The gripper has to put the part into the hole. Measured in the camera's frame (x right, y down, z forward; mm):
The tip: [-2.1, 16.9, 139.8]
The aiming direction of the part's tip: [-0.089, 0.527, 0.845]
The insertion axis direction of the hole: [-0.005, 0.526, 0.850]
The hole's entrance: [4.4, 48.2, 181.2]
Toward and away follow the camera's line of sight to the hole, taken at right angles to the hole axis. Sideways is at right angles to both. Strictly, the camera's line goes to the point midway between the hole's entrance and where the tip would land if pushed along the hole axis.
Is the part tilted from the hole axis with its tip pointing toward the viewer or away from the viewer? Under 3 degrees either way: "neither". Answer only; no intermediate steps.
neither
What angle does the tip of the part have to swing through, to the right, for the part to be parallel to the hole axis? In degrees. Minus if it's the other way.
5
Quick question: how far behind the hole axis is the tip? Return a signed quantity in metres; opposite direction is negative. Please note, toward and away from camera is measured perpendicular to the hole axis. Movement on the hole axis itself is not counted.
0.0046
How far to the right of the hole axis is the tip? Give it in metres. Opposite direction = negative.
-0.0069
